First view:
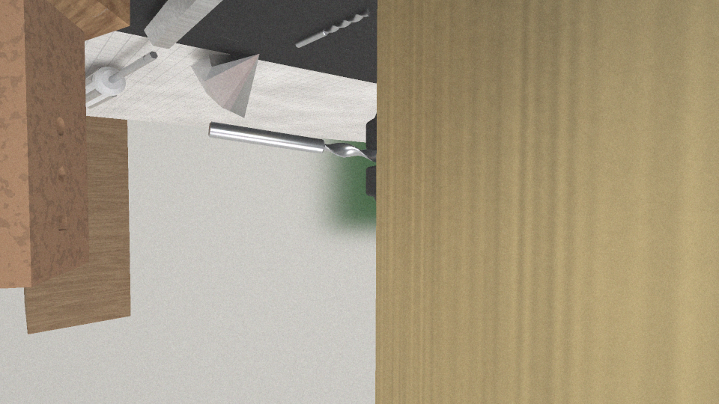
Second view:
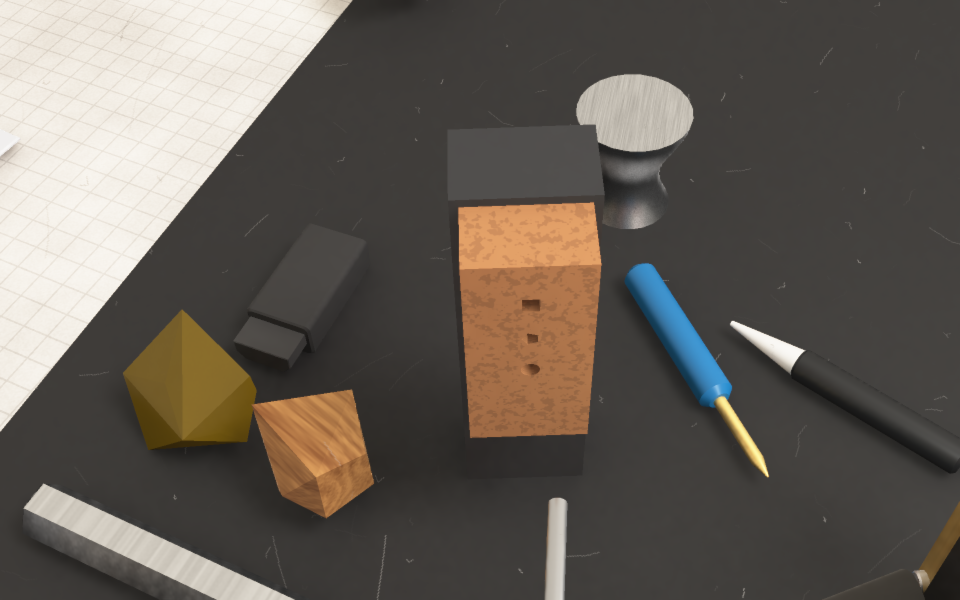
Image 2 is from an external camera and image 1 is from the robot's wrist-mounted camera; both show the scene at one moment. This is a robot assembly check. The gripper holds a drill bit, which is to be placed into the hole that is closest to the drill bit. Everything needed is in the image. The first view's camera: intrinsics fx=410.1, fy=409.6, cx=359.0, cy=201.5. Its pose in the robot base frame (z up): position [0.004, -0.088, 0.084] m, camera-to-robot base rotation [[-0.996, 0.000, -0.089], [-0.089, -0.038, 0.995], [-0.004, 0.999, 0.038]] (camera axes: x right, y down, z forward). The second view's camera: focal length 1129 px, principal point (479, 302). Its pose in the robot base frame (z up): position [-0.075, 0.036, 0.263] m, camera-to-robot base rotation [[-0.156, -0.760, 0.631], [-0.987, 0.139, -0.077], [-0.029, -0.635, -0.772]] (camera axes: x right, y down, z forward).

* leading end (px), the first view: (209, 129)
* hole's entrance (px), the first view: (60, 126)
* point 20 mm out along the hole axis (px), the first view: (158, 129)
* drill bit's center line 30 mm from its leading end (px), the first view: (334, 148)
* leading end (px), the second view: (557, 501)
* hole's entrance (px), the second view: (530, 369)
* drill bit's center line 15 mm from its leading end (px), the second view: (555, 569)
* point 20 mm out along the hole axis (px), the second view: (535, 451)
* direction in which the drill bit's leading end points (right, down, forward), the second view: [0.08, -0.69, 0.72]
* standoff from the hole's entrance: 31.5 mm
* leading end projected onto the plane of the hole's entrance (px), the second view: (548, 369)
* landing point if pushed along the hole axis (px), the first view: (51, 124)
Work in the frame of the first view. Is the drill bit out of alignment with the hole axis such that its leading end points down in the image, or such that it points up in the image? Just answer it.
up
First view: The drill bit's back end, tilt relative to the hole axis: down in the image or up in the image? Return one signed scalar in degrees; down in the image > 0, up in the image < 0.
7
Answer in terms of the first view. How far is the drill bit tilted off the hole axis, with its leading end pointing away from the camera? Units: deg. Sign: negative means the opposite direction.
-5
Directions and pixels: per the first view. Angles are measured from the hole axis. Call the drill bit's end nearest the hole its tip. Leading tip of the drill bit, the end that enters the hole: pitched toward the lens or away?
Toward the lens
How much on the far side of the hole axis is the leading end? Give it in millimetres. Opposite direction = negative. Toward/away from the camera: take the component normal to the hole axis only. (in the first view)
-3.7
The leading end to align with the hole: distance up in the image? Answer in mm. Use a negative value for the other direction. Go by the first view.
-0.4
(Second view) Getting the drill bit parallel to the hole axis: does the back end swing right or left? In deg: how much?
right, 5°
